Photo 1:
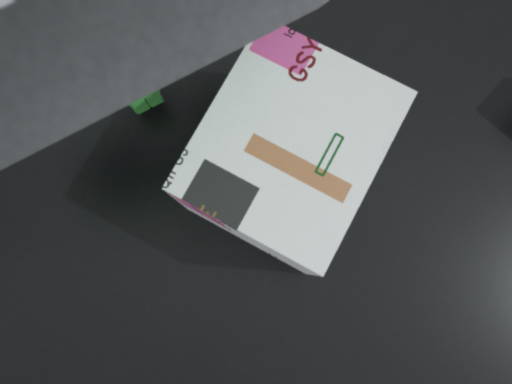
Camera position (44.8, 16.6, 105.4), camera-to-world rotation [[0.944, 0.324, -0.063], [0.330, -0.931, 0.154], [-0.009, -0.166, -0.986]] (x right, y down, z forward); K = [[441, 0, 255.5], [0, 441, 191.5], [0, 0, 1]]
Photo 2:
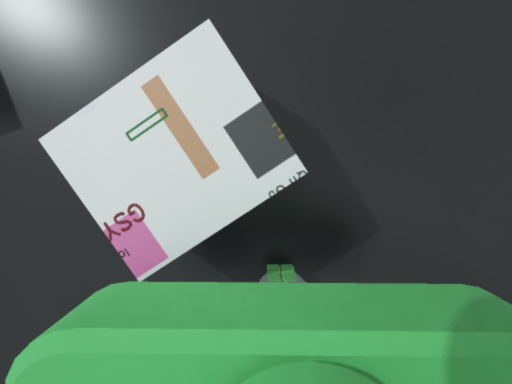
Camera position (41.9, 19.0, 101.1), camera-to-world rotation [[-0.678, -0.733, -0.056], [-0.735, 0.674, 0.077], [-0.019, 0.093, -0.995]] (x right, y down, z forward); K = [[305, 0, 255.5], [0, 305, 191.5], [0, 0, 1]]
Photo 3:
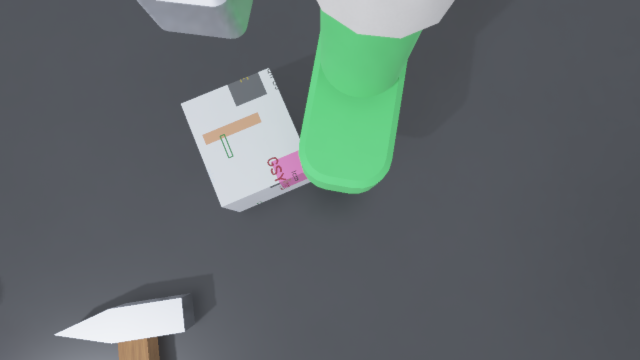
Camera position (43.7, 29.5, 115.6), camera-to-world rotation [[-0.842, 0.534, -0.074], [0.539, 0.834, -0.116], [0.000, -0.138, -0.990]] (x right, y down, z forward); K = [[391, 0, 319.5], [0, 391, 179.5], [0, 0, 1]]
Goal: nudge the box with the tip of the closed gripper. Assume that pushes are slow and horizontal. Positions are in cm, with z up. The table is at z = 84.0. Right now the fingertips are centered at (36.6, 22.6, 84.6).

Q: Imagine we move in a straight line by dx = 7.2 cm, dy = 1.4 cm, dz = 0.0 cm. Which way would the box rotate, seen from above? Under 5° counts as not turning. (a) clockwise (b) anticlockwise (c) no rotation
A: a

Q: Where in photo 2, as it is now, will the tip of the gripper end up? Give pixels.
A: (172, 199)

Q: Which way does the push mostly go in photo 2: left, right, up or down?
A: left

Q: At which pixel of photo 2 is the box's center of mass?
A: (190, 157)
